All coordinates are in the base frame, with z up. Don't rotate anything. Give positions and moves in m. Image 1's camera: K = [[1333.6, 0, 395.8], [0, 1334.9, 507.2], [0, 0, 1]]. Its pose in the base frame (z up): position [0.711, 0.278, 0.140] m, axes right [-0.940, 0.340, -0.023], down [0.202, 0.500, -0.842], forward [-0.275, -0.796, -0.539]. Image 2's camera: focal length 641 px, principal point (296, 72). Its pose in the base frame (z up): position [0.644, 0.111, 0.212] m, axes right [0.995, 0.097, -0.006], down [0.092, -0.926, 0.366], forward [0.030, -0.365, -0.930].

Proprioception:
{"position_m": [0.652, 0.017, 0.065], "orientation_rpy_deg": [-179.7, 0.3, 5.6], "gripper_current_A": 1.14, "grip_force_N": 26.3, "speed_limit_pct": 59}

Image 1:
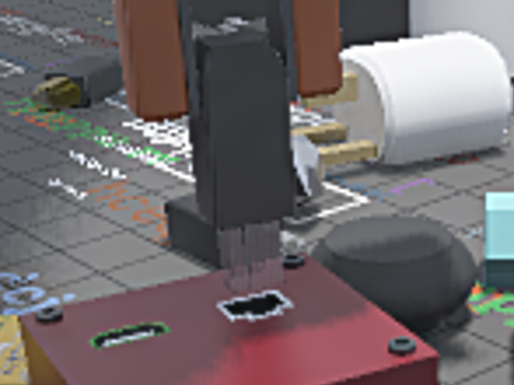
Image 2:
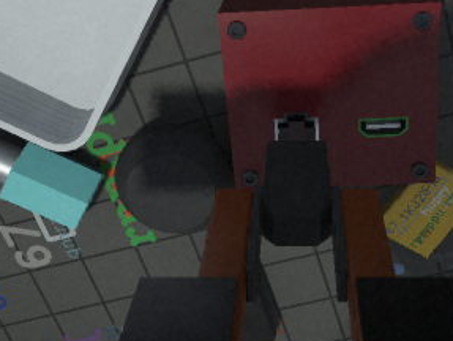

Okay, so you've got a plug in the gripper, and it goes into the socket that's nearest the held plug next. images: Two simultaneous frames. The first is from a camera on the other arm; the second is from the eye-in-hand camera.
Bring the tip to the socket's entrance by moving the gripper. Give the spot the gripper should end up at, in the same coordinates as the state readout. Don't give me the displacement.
[0.652, 0.016, 0.059]

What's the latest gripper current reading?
1.14 A
